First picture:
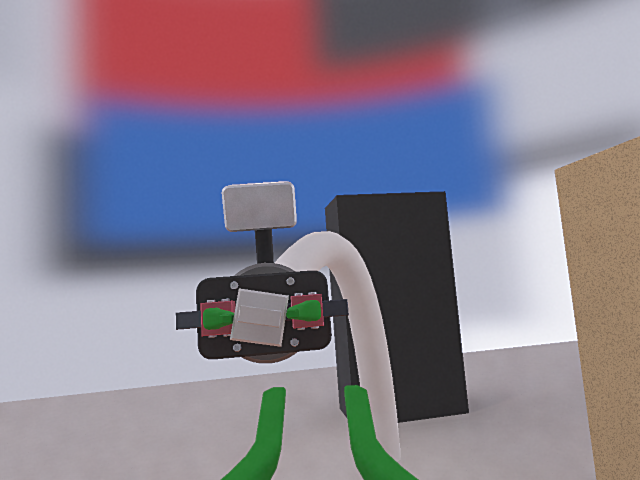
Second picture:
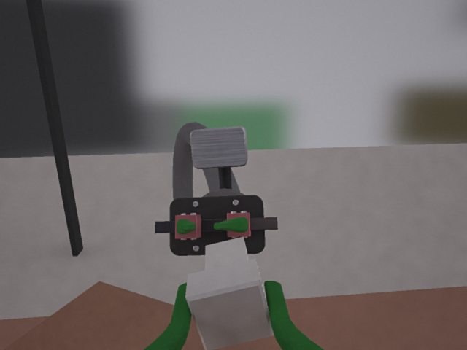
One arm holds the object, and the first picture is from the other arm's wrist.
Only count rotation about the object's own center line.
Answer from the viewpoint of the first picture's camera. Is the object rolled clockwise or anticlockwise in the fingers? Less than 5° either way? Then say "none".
Clockwise
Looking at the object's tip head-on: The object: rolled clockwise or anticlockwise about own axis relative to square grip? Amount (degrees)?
13° clockwise
